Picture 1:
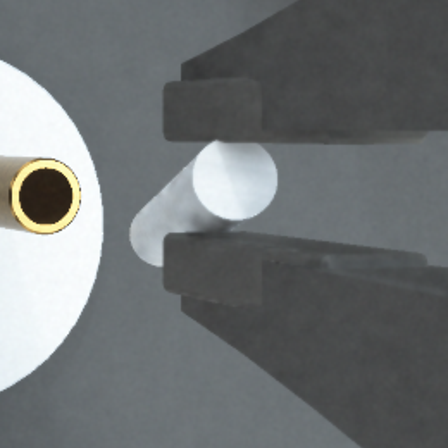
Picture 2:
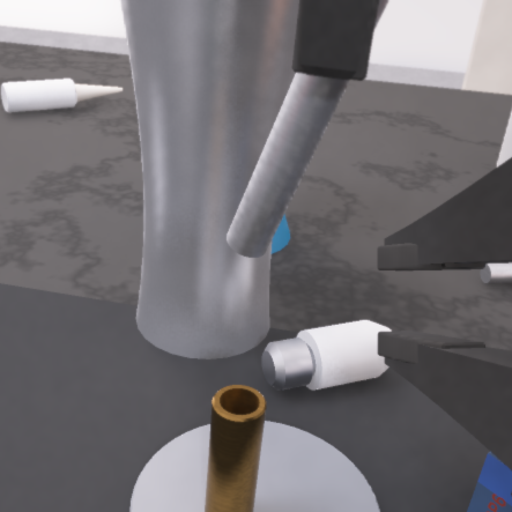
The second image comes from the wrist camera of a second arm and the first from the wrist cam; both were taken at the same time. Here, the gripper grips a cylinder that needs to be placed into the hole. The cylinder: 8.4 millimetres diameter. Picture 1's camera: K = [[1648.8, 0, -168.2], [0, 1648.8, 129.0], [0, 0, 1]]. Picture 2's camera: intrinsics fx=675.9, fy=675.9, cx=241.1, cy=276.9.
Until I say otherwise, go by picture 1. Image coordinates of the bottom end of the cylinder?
(161, 234)
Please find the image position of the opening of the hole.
(46, 196)
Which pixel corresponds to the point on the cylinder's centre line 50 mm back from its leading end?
(226, 184)
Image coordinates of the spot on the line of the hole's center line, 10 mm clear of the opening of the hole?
(70, 198)
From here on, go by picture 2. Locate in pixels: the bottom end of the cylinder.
(246, 242)
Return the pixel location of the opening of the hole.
(239, 401)
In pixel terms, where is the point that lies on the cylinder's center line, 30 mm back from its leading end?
(305, 114)
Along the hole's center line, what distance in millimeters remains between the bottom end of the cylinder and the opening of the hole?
37.1 mm
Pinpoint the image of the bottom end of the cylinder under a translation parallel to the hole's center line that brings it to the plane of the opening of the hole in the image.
(233, 389)
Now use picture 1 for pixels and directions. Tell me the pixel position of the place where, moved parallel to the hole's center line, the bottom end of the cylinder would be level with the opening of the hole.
(58, 219)
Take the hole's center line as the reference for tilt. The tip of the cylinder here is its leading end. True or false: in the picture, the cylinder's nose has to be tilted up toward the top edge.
True
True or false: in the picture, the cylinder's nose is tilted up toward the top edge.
False
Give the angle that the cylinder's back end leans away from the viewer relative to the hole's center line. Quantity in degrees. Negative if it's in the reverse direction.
-18
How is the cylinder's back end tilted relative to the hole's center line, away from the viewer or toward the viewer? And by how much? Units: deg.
Toward, 18°
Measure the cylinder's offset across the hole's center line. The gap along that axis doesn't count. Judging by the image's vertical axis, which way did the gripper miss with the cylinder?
Down
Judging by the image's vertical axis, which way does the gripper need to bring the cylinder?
Up
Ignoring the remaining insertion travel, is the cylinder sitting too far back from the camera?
Yes.
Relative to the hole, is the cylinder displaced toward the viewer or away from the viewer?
Away from the viewer
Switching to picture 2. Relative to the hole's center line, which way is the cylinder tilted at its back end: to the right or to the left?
Right
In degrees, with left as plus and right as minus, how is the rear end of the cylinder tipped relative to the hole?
-15°
